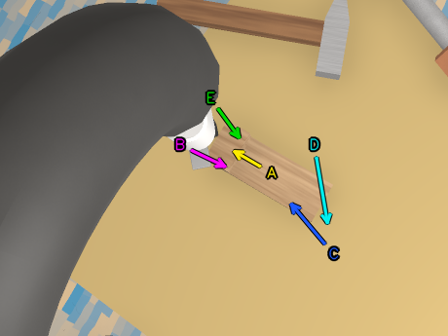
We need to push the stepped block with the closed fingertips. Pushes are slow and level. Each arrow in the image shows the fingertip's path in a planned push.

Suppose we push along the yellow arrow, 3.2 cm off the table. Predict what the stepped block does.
It slides along with almost no turn.
